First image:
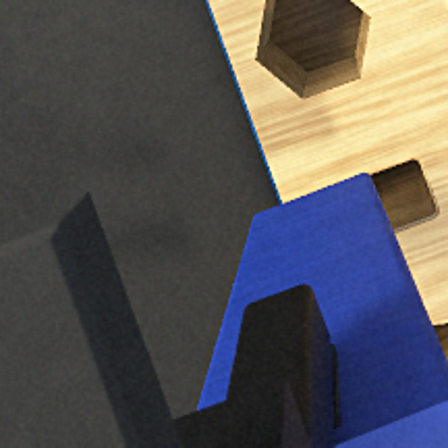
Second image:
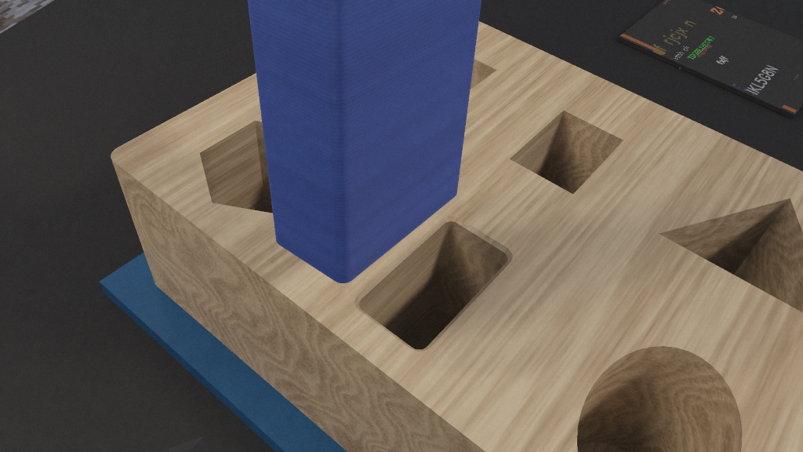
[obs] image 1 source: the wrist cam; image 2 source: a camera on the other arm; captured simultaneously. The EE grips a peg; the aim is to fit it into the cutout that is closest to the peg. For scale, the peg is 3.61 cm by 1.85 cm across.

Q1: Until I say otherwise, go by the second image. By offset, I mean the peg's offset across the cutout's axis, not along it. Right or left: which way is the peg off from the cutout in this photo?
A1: It's off to the left.

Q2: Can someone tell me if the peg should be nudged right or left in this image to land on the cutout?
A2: It should be nudged right.

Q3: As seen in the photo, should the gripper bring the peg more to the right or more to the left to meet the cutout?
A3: It should bring it more to the right.

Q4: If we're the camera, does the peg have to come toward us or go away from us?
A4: away from us

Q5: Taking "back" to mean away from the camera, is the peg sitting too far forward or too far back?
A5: too far forward

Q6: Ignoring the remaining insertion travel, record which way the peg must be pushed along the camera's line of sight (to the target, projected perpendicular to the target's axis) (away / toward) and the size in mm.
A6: Away, 6.8 mm

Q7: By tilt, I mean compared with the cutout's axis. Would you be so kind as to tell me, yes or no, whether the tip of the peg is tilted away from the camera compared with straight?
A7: No

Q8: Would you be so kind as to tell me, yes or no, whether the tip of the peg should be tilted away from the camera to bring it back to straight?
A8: Yes

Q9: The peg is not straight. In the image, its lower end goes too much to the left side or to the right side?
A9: right
